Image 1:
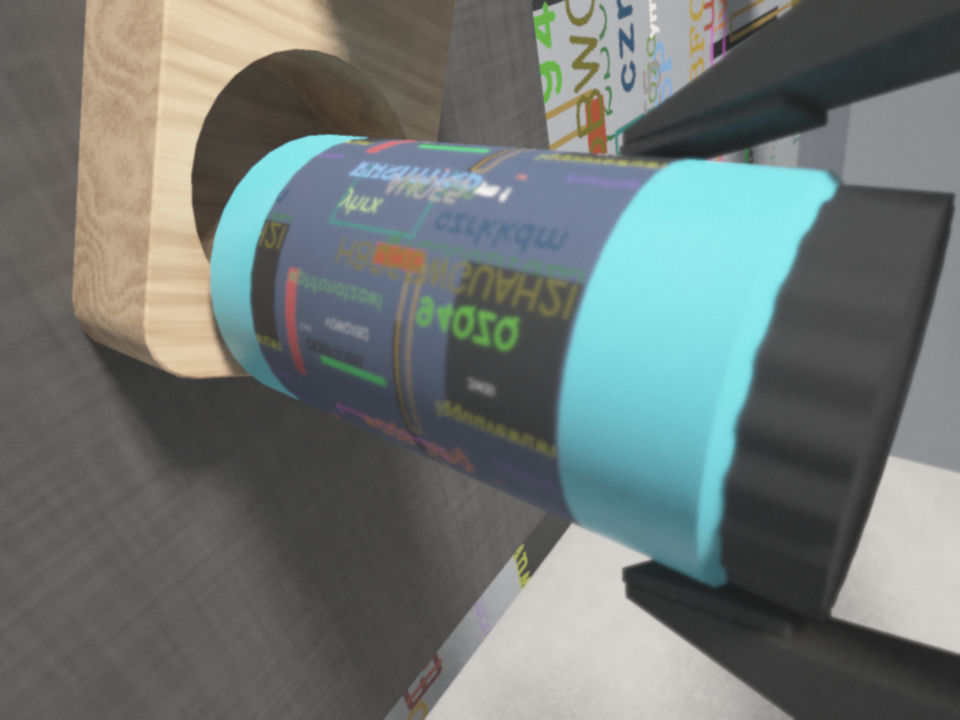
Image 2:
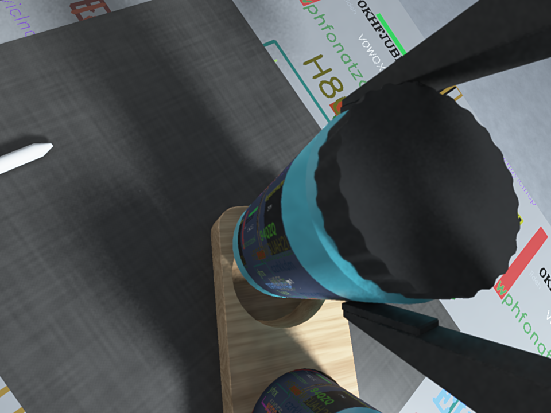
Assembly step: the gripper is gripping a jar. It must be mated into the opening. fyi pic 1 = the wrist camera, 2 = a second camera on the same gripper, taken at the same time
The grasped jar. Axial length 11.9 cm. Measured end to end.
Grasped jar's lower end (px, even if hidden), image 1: (325, 269)
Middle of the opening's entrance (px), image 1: (321, 199)
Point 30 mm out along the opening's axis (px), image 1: (413, 208)
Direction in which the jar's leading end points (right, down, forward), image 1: [-0.78, -0.24, 0.58]
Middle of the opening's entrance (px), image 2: (284, 271)
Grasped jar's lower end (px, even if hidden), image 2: (281, 245)
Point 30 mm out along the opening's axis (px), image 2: (304, 270)
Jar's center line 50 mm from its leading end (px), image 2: (317, 230)
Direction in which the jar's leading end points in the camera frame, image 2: [-0.32, 0.25, 0.91]
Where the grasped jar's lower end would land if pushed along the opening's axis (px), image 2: (279, 245)
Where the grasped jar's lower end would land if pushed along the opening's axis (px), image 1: (317, 268)

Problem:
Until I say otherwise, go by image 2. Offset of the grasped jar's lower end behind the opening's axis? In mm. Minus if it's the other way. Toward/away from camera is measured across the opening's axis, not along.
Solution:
0

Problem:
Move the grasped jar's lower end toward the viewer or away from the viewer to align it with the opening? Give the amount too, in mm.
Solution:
0 mm

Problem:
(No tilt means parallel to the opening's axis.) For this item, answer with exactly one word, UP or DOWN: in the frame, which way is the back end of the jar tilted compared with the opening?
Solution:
UP

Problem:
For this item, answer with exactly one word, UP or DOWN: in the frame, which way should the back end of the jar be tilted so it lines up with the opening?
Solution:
DOWN
